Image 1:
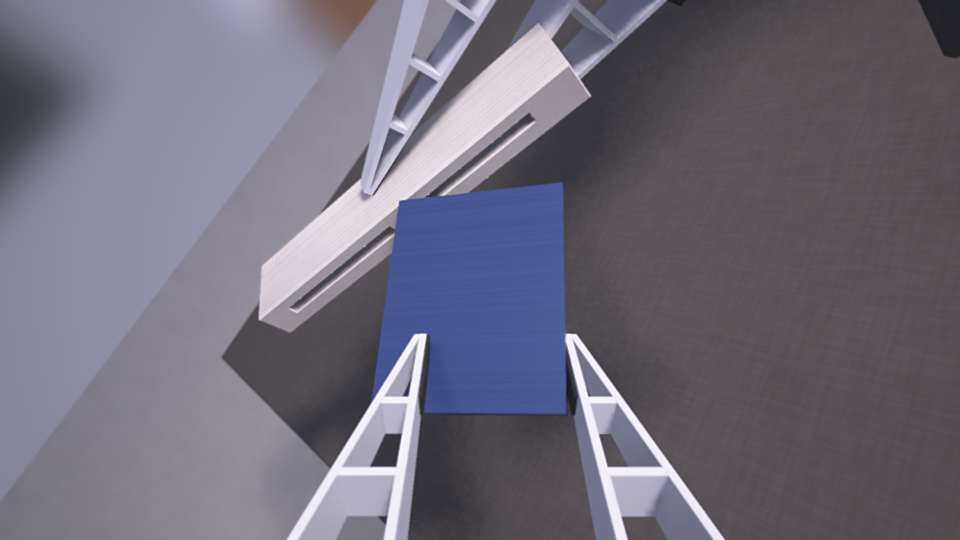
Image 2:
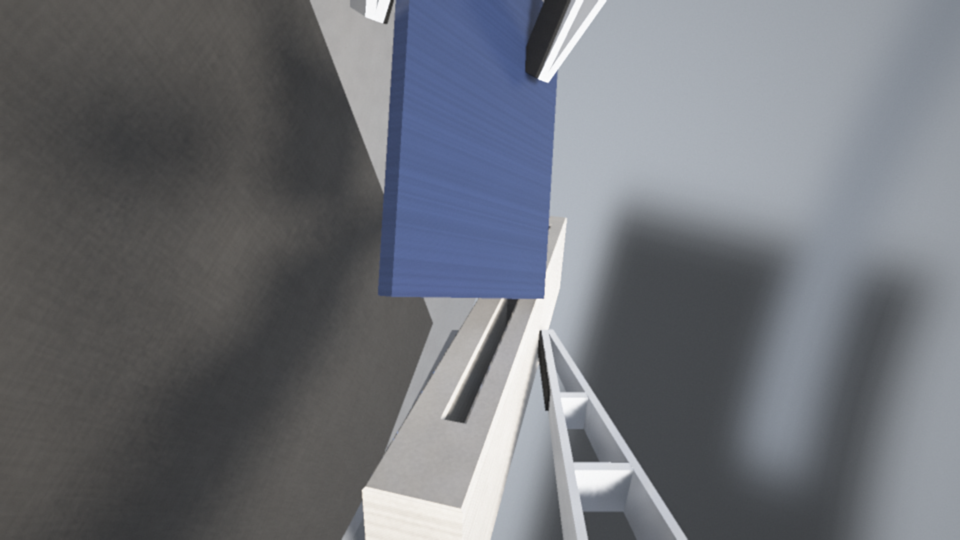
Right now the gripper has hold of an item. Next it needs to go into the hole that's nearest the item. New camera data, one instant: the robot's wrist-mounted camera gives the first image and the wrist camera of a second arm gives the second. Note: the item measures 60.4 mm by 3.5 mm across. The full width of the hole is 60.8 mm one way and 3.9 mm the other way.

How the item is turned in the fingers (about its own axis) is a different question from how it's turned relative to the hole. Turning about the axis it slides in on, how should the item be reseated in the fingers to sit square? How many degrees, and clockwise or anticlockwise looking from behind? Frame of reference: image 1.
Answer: 15 degrees clockwise

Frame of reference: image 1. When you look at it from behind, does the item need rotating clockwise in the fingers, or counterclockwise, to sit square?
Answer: clockwise

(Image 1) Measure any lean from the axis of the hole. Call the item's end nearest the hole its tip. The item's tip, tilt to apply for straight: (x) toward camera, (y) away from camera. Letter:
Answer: y

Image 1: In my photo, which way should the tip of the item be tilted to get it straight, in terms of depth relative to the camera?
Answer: Away from the camera

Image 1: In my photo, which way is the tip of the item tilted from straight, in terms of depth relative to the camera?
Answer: Toward the camera

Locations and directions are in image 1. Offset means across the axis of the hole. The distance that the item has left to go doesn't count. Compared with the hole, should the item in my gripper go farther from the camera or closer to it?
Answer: It should go closer to the camera.

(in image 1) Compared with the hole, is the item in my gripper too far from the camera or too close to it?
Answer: It's too far from the camera.

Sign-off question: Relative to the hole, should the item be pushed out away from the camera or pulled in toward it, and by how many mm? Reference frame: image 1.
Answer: In toward the camera, 3.3 mm

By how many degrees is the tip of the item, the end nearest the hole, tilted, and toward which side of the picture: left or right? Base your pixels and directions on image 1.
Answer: 20° to the right

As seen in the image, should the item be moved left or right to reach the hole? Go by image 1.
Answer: Left

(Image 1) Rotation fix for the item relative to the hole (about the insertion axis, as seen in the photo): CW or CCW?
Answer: CCW

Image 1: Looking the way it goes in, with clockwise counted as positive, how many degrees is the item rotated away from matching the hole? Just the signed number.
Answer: +21

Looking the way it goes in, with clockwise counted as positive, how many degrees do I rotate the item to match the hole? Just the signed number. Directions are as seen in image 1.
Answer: -21
